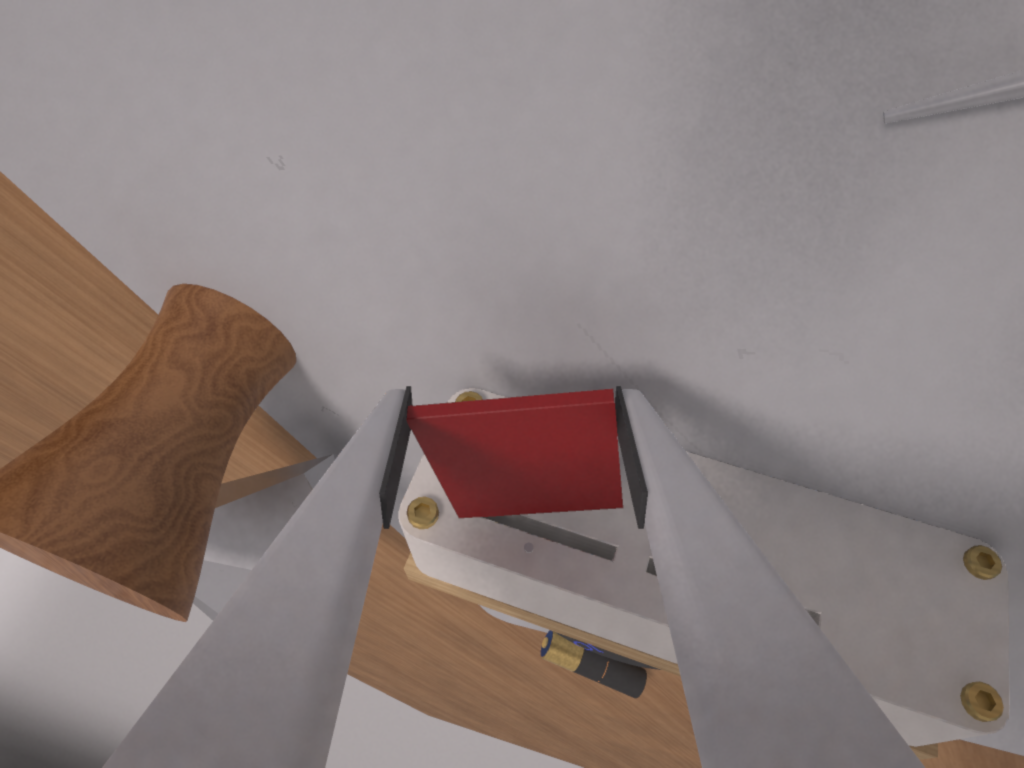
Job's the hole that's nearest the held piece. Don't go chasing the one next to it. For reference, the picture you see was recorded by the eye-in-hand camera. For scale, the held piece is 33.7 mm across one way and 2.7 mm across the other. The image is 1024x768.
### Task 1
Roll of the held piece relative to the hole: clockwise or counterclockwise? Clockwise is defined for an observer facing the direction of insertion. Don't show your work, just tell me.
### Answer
Counterclockwise
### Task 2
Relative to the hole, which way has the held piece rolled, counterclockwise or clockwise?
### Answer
Counterclockwise
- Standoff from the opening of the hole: 5 mm
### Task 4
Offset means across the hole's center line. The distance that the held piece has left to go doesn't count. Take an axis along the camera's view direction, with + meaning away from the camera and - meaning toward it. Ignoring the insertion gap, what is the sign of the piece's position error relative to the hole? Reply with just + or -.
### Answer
+
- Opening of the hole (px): (535, 527)
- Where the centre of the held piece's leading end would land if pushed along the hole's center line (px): (539, 516)
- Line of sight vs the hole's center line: 19.7°
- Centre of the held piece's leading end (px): (539, 507)
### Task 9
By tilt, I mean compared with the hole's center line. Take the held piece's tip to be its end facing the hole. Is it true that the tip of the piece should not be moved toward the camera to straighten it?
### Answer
Yes
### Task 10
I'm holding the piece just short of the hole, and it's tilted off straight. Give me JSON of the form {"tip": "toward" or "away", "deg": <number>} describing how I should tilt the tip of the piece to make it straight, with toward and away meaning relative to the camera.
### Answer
{"tip": "away", "deg": 2.9}
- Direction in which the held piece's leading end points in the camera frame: [0.16, 0.57, 0.81]
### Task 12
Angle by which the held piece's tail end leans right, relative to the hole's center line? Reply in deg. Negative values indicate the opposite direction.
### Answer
-9.5
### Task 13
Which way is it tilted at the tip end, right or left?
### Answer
right
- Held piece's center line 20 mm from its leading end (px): (525, 461)
